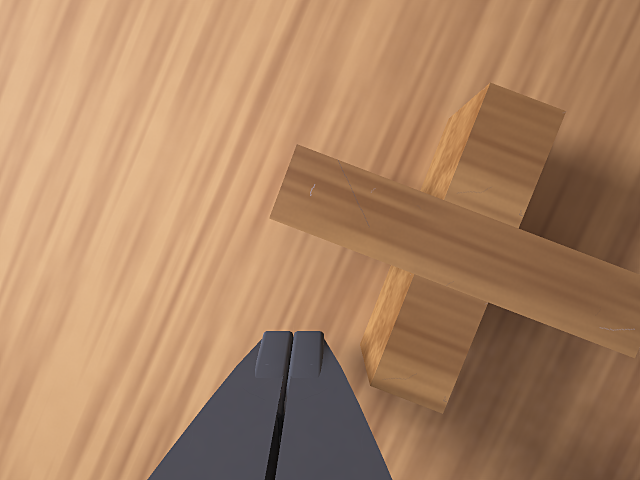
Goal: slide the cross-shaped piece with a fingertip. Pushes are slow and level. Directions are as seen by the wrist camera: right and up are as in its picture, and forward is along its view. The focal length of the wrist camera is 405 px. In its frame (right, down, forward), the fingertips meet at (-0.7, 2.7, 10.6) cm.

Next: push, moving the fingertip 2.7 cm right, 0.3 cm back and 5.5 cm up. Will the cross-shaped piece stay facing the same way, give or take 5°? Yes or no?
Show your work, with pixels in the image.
The push goes from (294, 344) to (398, 133).
In the image, it goes mostly up.
The center of mass is at (446, 247).
The push's line passes left of the center of mass.
Pushing up, left of the center of mass, turns it clockwise.
Answer: No

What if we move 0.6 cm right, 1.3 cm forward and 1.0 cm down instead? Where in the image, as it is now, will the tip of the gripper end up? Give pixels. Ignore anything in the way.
(318, 367)
